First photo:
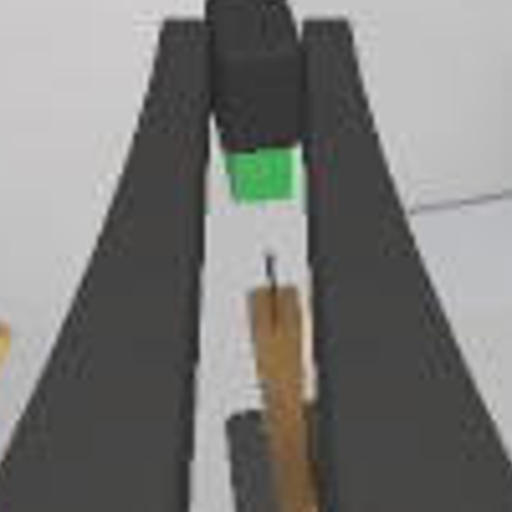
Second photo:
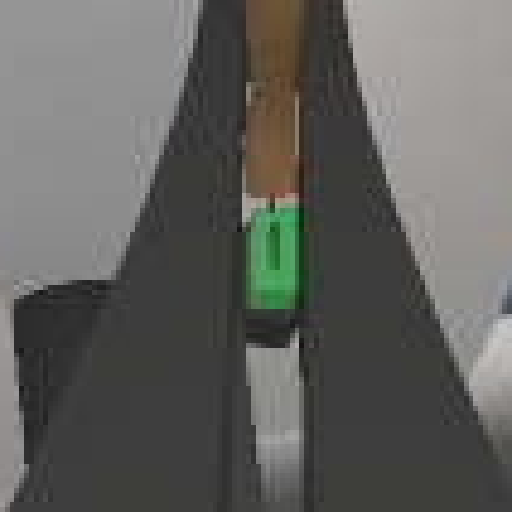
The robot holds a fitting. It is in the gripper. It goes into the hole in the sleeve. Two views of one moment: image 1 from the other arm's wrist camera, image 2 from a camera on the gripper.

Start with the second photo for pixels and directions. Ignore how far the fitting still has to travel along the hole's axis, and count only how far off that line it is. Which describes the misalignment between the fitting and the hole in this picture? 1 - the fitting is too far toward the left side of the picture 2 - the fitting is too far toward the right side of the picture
1
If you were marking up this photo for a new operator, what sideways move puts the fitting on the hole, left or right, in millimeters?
Right, 2 mm
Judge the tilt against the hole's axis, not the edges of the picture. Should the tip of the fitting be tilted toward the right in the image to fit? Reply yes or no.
no
